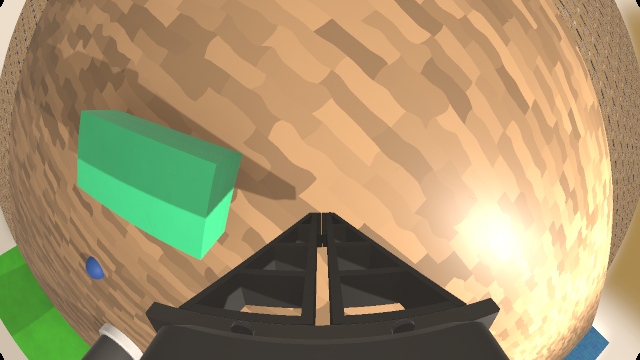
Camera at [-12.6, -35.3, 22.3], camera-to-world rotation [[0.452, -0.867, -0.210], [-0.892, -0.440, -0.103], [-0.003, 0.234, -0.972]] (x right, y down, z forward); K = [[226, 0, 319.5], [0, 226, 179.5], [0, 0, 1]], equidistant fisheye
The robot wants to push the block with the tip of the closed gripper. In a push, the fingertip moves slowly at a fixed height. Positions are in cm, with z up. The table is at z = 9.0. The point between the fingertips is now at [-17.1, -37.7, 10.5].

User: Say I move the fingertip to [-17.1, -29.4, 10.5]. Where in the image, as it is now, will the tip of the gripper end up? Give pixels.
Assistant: [196, 155]

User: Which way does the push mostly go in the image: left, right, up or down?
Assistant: left

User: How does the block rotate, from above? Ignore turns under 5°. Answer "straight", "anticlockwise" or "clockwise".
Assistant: anticlockwise
